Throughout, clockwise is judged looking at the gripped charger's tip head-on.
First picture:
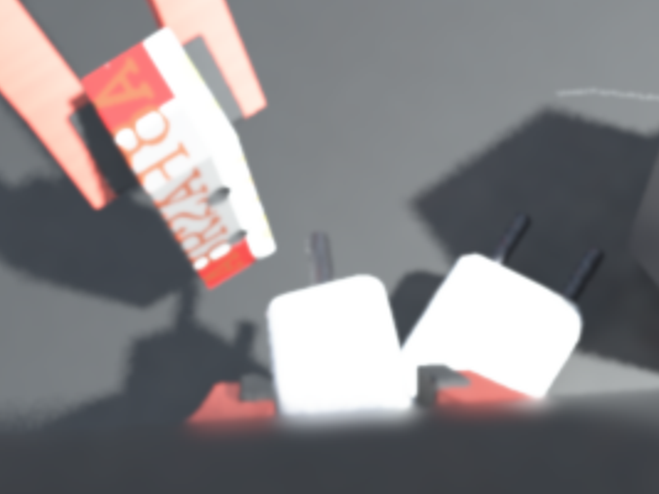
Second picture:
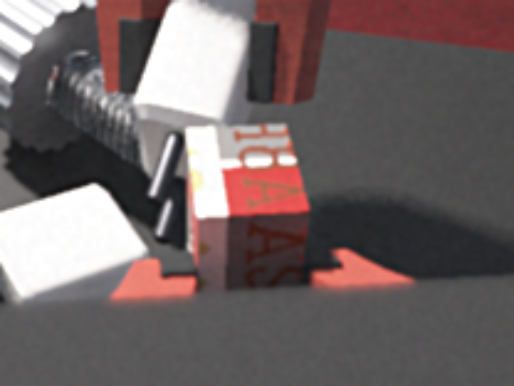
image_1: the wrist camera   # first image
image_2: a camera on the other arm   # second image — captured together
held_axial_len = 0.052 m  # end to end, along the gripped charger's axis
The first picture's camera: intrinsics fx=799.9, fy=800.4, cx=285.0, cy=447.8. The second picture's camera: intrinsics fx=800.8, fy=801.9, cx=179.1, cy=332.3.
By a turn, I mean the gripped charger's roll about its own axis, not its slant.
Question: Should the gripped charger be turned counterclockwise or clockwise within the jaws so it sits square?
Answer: Counterclockwise
